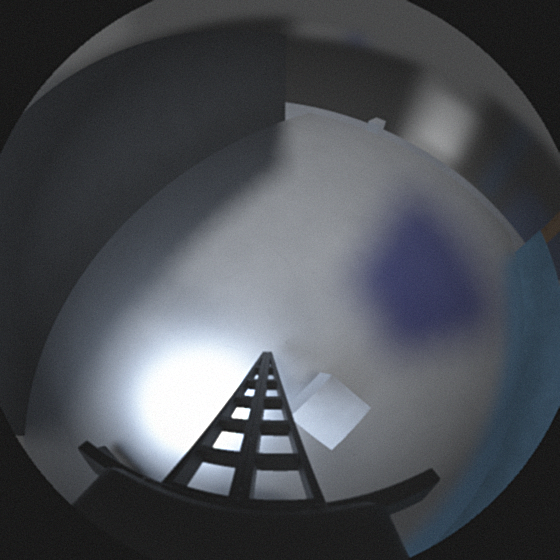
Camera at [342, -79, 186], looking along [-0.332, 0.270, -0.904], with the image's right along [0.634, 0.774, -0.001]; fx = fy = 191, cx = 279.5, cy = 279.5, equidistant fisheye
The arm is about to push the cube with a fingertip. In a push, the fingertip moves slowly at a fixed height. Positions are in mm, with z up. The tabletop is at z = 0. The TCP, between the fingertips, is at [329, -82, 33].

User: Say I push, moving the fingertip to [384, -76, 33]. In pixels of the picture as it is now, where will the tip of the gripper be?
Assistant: [317, 400]

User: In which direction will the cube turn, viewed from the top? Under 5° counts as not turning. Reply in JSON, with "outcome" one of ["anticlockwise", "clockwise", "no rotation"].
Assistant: {"outcome": "no rotation"}
